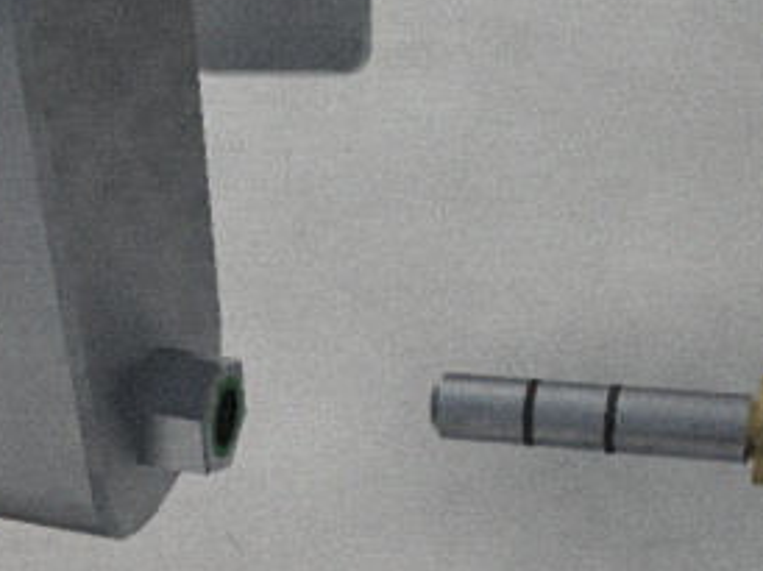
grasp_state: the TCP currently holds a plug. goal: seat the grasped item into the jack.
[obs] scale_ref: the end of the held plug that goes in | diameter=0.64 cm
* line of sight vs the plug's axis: 76°
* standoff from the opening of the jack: 27 mm
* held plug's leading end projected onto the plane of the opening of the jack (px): (162, 360)
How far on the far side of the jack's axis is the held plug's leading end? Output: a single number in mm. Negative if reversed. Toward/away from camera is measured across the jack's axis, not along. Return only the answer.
-22
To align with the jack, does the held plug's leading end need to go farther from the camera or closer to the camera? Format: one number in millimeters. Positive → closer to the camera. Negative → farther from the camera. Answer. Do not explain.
-22
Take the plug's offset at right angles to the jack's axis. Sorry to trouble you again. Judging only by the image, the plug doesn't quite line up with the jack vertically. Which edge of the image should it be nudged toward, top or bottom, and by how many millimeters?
Bottom, 5 mm
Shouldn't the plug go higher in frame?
No
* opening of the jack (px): (226, 417)
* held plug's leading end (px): (435, 405)
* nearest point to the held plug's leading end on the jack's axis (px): (465, 457)
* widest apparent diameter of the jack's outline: 63 px
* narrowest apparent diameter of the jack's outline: 20 px
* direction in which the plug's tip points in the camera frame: [-0.97, -0.11, 0.23]
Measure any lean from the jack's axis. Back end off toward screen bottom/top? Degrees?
Toward screen top, 4°
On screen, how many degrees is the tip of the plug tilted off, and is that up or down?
4°, down
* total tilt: 6°
